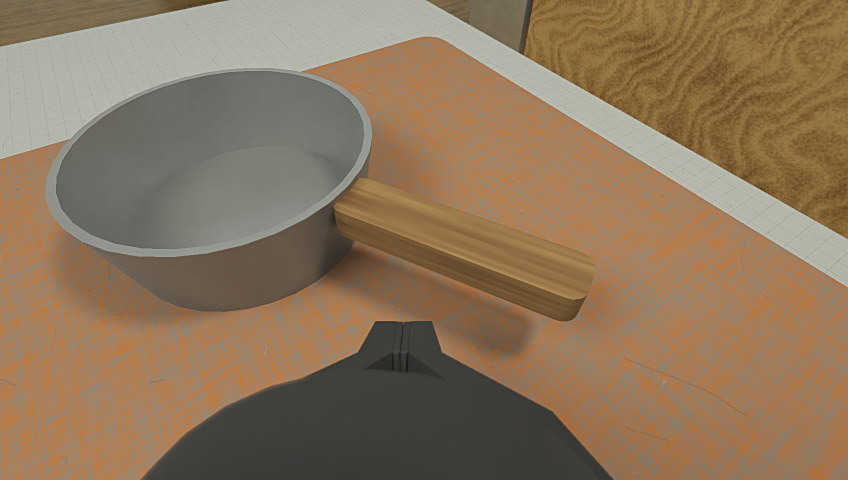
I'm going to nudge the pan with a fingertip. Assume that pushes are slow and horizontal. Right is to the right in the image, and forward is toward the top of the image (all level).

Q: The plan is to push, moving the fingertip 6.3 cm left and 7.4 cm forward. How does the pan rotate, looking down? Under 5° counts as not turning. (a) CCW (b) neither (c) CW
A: b

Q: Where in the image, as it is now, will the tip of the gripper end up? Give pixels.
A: [259, 182]
